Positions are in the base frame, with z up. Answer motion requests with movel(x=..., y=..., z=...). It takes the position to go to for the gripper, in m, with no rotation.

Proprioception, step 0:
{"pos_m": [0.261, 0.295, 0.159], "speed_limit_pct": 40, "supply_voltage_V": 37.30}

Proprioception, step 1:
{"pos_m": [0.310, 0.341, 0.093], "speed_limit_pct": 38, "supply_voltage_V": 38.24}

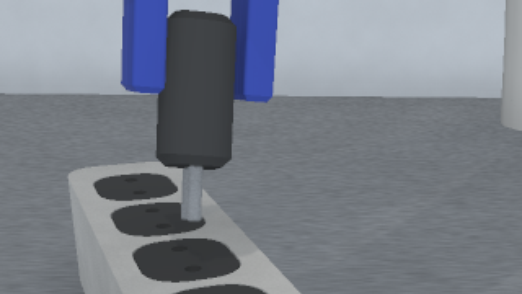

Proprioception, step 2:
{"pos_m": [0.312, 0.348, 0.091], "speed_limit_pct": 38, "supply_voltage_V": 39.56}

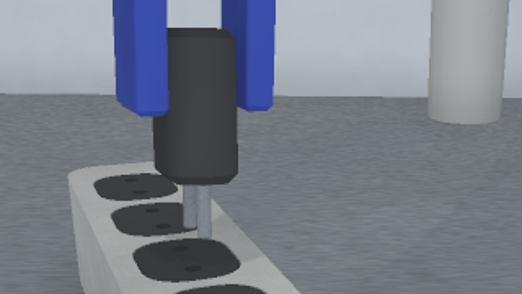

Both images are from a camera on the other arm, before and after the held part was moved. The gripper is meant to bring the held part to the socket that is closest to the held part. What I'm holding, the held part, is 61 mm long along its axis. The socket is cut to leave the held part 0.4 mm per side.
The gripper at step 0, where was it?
[0.261, 0.295, 0.159]
